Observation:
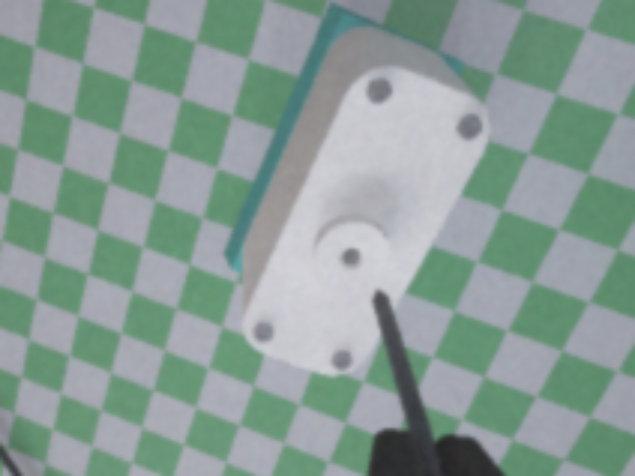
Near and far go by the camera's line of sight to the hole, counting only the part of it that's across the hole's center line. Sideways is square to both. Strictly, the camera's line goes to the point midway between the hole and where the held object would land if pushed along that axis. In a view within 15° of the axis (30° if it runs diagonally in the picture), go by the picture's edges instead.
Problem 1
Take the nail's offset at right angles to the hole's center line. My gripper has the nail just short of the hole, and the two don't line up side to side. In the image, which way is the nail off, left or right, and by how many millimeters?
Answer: Right, 3.0 mm

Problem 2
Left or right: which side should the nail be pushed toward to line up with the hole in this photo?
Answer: left
